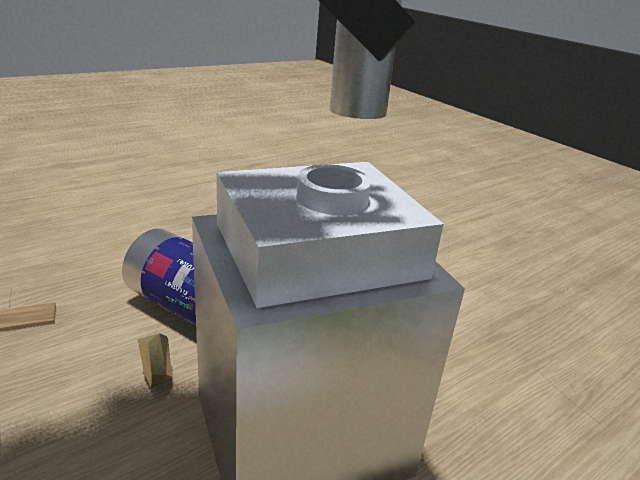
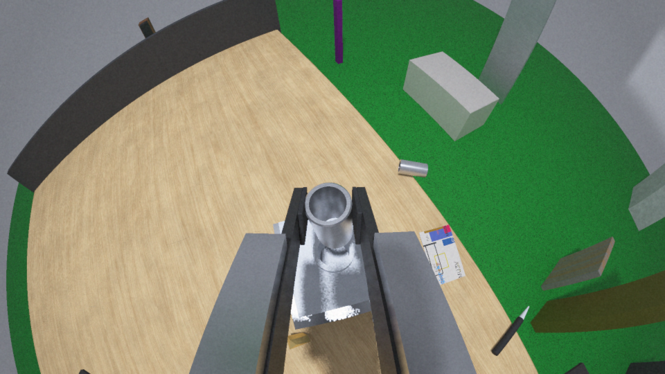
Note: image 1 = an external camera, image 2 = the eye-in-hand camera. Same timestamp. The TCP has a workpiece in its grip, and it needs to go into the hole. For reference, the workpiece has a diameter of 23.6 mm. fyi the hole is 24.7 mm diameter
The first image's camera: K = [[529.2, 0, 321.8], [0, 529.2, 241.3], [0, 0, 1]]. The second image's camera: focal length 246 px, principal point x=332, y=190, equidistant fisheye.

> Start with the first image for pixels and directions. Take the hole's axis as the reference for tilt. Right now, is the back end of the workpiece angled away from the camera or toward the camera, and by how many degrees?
Away from the camera, 3 degrees
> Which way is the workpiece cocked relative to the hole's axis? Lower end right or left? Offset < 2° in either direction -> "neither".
neither
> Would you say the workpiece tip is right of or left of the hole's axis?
right
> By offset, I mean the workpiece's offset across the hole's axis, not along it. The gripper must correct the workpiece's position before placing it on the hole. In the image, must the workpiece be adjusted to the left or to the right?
To the left
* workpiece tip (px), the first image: x=357, y=111
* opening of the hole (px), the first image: x=334, y=178
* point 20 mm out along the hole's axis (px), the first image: x=339, y=134
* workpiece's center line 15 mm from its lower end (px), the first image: x=362, y=74
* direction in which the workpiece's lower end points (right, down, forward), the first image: [-0.08, 0.89, 0.45]
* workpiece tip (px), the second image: x=334, y=231
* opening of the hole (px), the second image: x=333, y=250
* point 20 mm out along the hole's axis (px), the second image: x=332, y=244
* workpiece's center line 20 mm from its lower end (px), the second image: x=332, y=221
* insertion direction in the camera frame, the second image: [0.03, 0.44, 0.90]
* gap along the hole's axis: 30.3 mm
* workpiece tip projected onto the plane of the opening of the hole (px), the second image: x=335, y=242
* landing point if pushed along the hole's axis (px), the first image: x=349, y=180
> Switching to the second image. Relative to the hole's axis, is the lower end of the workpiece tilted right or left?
right
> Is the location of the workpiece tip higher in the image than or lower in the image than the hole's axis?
higher
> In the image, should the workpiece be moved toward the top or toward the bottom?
Bottom
